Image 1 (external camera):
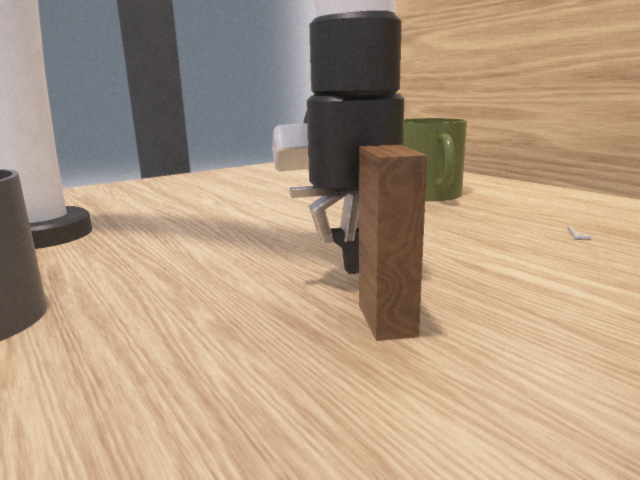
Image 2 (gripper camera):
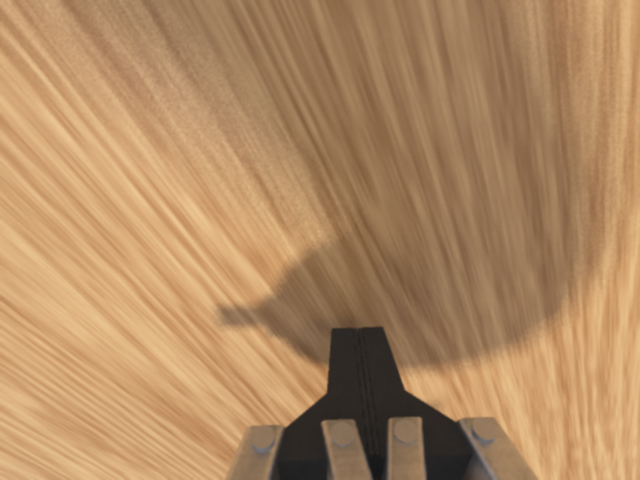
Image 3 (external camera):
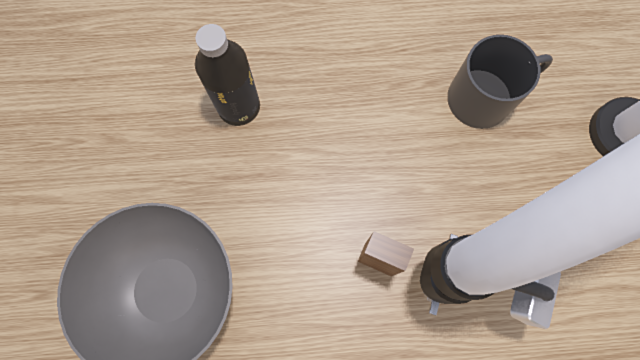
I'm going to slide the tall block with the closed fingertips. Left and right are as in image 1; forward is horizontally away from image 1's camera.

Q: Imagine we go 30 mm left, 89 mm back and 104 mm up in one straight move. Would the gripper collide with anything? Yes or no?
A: Yes
